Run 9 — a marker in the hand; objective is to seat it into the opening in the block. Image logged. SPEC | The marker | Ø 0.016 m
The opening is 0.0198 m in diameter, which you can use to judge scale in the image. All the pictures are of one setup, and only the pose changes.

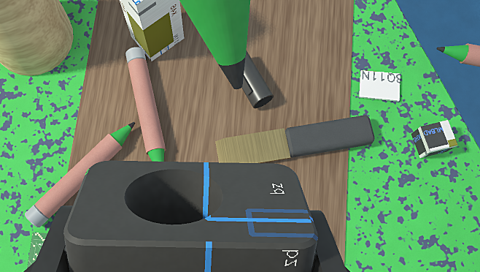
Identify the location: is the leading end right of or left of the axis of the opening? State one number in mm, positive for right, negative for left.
11.1
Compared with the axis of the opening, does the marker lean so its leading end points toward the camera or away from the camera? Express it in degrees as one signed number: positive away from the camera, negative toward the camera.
9
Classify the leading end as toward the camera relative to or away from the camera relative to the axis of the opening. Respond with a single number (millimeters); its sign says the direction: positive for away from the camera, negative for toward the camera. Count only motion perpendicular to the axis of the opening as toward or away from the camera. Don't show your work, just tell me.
-2.4
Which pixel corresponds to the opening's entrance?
(173, 194)
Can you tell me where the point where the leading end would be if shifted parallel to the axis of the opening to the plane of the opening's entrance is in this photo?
(229, 203)

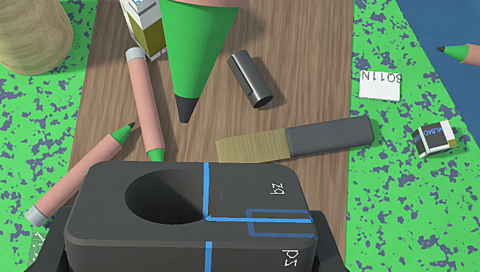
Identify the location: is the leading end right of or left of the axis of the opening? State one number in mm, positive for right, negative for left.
1.9
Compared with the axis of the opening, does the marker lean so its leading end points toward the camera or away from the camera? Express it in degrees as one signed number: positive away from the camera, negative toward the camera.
-3
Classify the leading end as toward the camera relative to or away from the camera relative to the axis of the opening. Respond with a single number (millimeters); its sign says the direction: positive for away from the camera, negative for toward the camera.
0.8
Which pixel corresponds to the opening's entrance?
(173, 194)
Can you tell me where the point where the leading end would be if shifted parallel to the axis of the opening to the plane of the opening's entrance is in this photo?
(183, 192)

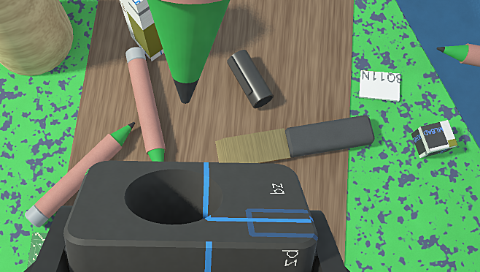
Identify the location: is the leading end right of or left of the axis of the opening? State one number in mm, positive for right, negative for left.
2.1
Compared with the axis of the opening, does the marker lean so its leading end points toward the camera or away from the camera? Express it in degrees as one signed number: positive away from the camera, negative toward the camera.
16
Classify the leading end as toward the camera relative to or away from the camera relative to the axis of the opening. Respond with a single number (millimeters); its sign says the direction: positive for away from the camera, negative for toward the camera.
-1.4
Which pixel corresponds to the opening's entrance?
(173, 194)
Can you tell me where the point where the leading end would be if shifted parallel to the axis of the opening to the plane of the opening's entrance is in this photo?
(184, 198)

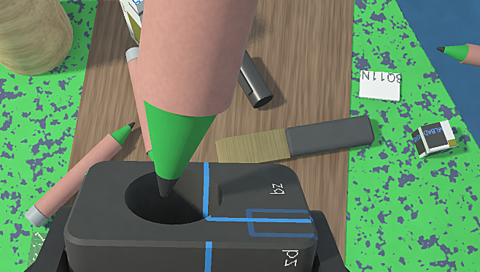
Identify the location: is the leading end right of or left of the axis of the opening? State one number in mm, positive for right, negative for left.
-1.9
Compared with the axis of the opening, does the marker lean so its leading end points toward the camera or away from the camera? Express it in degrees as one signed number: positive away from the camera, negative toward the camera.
5
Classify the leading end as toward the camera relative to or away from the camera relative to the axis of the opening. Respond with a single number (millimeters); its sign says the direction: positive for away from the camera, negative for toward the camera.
-4.1
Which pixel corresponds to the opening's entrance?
(173, 194)
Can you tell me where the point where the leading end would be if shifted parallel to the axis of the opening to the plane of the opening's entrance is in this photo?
(164, 206)

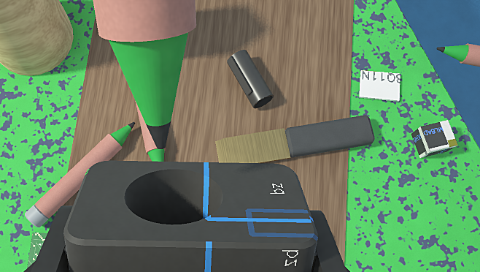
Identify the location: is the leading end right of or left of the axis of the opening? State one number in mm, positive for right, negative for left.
-2.4
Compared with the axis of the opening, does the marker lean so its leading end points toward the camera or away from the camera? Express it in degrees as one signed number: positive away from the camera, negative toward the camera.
-1
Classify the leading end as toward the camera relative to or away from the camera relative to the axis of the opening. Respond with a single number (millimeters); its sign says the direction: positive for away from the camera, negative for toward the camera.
-0.4
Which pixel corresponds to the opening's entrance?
(173, 194)
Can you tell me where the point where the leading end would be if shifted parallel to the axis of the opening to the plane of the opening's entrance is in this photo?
(162, 195)

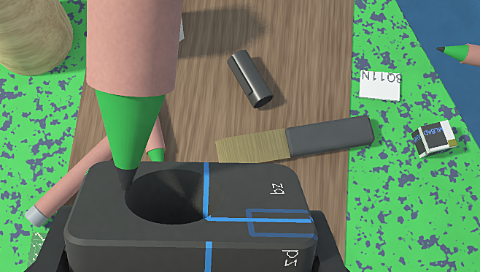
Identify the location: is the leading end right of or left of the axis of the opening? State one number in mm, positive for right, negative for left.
-9.7
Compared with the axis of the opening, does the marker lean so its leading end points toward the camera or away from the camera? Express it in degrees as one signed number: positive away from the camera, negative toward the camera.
-5
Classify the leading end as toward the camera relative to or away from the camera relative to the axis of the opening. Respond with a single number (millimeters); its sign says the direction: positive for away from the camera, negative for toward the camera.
2.5
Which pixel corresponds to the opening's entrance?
(173, 194)
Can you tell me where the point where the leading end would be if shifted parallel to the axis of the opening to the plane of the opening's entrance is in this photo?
(125, 189)

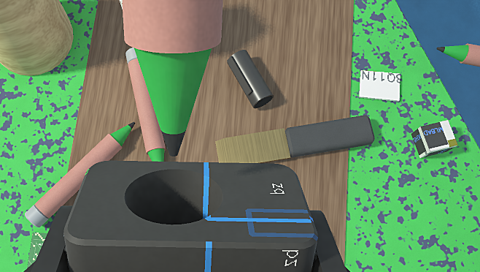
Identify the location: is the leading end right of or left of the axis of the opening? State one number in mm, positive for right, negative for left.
0.0
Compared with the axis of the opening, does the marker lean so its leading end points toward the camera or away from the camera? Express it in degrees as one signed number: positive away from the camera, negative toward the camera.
0
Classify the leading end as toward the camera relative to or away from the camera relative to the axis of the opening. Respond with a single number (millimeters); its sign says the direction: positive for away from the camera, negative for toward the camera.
0.0
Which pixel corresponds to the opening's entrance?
(173, 194)
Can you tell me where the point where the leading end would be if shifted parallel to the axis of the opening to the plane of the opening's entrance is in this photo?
(173, 194)
